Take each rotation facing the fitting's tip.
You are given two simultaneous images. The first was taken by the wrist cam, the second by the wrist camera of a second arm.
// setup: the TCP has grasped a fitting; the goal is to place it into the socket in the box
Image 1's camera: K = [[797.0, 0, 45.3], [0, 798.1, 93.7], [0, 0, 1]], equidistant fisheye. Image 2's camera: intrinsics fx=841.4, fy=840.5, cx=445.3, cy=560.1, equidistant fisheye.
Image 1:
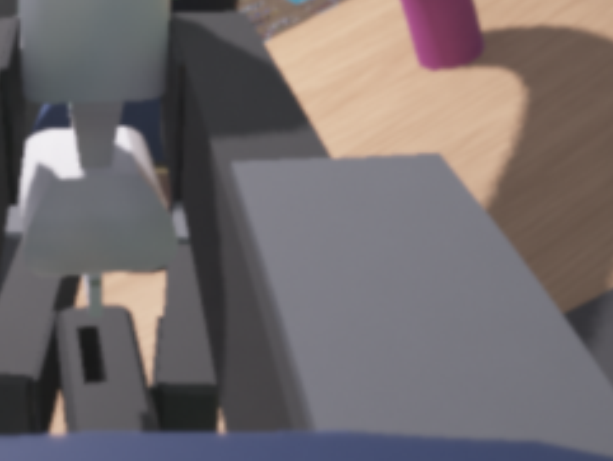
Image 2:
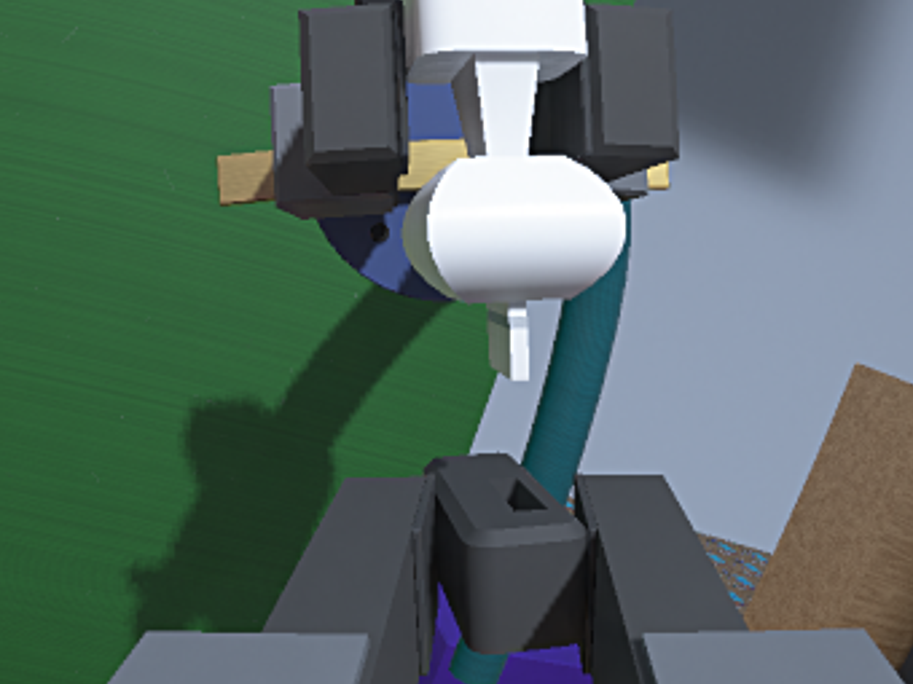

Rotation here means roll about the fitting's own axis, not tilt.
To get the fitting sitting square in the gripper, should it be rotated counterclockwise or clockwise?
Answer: Counterclockwise
